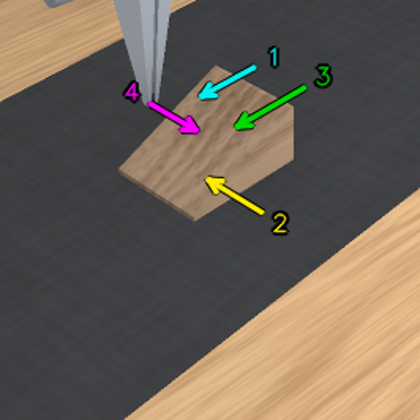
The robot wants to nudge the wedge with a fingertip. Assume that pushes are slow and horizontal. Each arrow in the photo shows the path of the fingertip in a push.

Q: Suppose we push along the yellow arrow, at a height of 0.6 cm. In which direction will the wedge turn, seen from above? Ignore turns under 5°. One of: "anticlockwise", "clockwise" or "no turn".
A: clockwise

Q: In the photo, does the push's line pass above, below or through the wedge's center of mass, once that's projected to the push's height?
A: Below it

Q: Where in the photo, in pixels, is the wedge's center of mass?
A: (220, 140)

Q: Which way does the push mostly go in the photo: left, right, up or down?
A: left
